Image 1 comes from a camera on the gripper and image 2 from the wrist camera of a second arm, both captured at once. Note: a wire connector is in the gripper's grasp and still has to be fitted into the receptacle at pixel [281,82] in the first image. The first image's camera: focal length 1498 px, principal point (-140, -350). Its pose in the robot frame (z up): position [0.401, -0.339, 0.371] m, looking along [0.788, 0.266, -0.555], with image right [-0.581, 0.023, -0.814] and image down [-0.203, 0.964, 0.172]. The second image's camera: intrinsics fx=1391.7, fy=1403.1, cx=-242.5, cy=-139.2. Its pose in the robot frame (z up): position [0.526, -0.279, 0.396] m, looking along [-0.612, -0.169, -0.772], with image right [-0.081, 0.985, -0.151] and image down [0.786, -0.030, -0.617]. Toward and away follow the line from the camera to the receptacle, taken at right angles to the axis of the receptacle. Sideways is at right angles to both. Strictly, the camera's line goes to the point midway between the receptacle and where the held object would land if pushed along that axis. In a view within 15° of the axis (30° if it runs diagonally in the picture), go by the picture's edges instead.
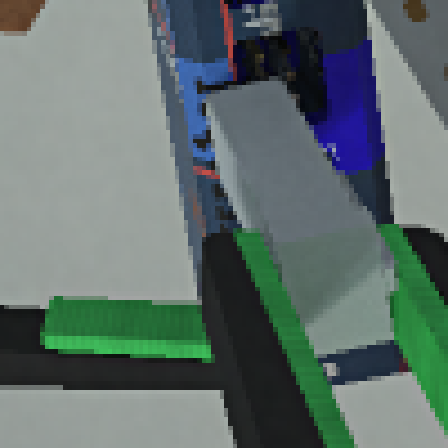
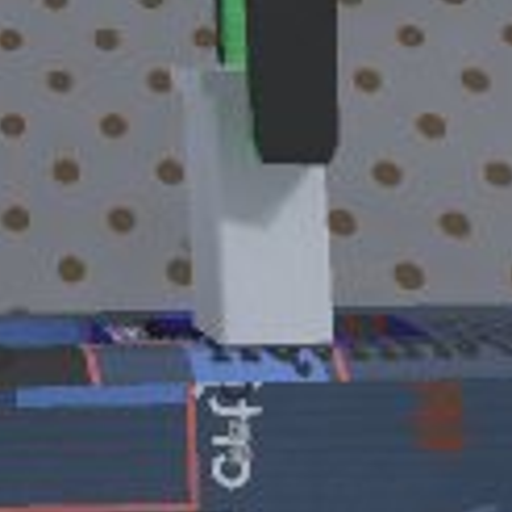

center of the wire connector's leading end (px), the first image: (249, 128)
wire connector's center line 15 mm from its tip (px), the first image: (302, 230)
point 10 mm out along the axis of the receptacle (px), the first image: (316, 145)
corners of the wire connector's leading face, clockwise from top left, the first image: (202, 92), (281, 74), (296, 163), (218, 181)
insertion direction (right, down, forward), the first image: [-0.03, -0.26, 0.96]
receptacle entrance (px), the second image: (202, 329)
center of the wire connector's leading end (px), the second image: (262, 336)
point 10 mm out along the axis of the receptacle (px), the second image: (197, 214)
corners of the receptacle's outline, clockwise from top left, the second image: (131, 319), (244, 317), (278, 340), (157, 343)
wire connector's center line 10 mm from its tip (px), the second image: (256, 217)
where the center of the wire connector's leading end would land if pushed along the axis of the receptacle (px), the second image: (262, 339)
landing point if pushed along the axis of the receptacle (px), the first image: (249, 127)
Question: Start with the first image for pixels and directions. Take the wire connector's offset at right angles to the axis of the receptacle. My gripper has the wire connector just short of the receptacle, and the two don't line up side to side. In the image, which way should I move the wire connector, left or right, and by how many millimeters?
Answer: Right, 4.6 mm
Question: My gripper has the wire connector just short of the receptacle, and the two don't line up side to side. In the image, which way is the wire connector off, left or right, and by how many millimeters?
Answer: Left, 4.6 mm
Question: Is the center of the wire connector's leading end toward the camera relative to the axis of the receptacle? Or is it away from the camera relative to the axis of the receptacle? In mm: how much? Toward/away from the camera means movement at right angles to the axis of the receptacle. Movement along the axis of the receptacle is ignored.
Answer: 2.8 mm away
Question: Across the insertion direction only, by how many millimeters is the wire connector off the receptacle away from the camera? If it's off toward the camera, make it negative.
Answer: +2.8 mm
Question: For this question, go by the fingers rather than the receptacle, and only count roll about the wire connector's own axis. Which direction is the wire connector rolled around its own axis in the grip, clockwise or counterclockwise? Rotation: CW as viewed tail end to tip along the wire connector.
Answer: counterclockwise
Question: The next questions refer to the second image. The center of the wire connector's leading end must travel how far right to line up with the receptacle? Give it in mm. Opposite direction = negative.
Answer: -5.0
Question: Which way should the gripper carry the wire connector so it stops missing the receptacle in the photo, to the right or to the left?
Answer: It should carry it to the left.
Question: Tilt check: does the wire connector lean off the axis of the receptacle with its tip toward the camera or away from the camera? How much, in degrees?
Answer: 1 degree toward
